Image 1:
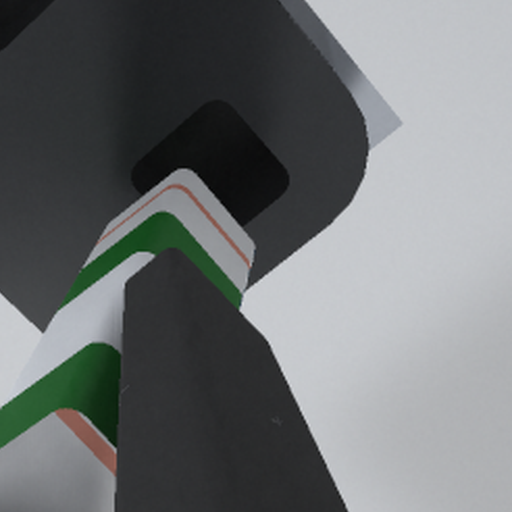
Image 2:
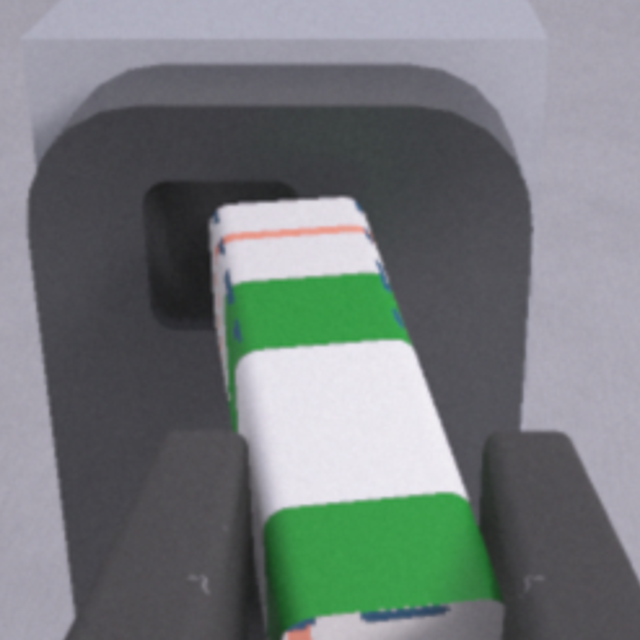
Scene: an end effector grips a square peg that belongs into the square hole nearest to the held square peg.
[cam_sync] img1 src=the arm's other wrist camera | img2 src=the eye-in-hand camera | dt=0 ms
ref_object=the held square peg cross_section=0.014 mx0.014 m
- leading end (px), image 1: (179, 241)
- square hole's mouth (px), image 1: (210, 178)
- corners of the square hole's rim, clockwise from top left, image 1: (122, 175), (218, 91), (298, 182), (202, 259)
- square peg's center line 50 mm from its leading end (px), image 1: (79, 476)
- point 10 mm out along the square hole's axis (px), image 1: (217, 208)
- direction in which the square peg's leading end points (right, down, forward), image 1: [0.22, -0.48, 0.85]
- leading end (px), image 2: (288, 270)
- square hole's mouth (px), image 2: (224, 257)
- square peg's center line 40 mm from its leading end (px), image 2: (358, 545)
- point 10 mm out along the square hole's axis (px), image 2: (214, 295)
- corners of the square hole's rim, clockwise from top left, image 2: (140, 180), (301, 180), (304, 330), (152, 330)
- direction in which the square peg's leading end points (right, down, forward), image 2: [-0.17, -0.60, 0.78]
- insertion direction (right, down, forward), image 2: [0.00, -0.49, 0.87]
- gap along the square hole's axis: 6.9 mm
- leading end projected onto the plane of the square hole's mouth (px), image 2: (291, 245)
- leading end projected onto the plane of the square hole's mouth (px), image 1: (176, 219)

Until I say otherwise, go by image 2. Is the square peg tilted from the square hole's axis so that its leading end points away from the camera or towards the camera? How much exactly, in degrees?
towards, 6 degrees

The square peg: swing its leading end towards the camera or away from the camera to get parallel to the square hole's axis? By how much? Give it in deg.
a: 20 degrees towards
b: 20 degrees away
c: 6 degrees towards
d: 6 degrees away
d

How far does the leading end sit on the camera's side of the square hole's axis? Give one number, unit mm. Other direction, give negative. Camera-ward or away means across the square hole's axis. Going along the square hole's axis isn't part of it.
2.7

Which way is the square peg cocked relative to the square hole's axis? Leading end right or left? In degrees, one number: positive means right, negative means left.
-11

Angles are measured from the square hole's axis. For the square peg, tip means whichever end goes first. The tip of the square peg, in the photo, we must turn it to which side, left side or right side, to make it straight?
right
